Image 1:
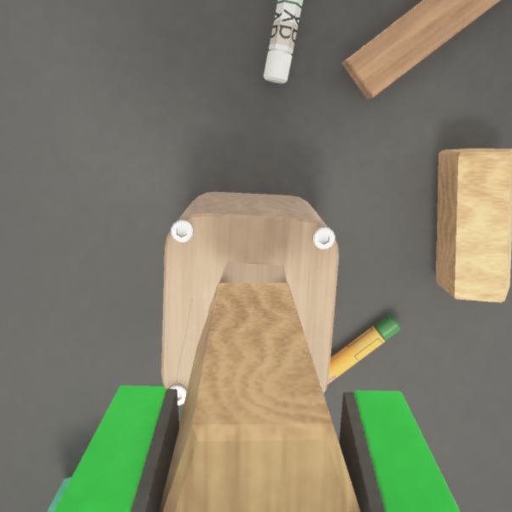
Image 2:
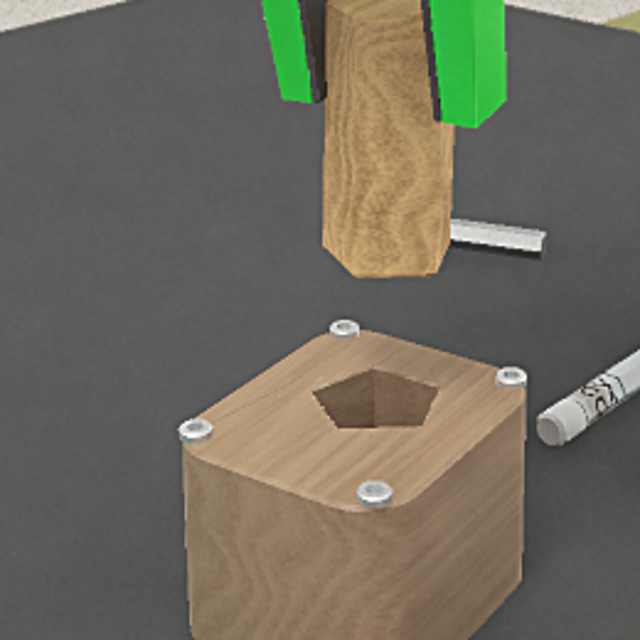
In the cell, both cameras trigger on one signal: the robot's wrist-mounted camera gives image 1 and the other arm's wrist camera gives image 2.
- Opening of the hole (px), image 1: [252, 299]
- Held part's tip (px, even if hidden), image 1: [252, 326]
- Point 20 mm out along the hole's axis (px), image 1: [253, 329]
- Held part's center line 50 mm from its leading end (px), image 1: [260, 489]
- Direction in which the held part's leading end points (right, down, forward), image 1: [-0.03, -0.10, 0.99]
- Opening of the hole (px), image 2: [376, 398]
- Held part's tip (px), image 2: [388, 257]
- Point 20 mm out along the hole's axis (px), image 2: [376, 311]
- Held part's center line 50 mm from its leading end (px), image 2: [394, 24]
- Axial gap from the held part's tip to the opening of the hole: 30.0 mm
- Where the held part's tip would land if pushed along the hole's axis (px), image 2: [389, 387]
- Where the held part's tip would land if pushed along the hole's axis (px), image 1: [252, 283]
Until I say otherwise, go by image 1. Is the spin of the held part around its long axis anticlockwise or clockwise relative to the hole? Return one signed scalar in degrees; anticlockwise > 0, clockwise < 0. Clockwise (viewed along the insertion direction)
3
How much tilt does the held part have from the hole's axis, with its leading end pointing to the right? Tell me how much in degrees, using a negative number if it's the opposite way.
-1
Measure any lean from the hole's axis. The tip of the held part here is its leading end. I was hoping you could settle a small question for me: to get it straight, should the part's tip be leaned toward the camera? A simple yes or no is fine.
Yes
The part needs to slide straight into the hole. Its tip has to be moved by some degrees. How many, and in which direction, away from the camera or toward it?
2 degrees, toward the camera.
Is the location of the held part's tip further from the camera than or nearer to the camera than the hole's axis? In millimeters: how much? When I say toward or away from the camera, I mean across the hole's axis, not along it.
Nearer, 5.5 mm
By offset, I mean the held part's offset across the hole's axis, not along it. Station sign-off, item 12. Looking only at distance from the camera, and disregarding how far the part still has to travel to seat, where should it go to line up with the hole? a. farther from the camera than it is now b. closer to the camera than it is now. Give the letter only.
a
